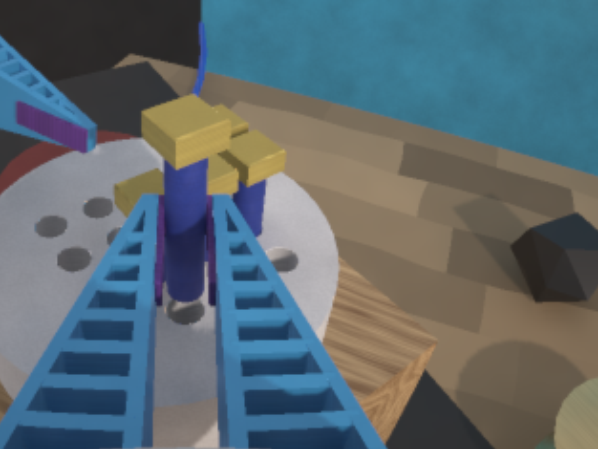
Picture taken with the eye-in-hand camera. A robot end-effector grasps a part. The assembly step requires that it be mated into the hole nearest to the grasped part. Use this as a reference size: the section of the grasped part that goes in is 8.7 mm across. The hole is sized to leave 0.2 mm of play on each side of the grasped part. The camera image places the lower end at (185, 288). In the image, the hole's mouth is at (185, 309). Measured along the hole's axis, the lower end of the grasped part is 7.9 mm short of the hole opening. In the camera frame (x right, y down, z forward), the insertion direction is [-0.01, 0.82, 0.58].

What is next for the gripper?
It's lined up and straight, so guide it straight in.
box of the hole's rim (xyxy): [166, 295, 204, 323]
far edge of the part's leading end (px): (185, 274)
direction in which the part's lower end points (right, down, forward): [0.00, 0.82, 0.58]
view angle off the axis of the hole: 40 deg
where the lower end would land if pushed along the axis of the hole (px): (185, 309)
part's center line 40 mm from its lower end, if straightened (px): (186, 148)
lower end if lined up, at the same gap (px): (185, 287)
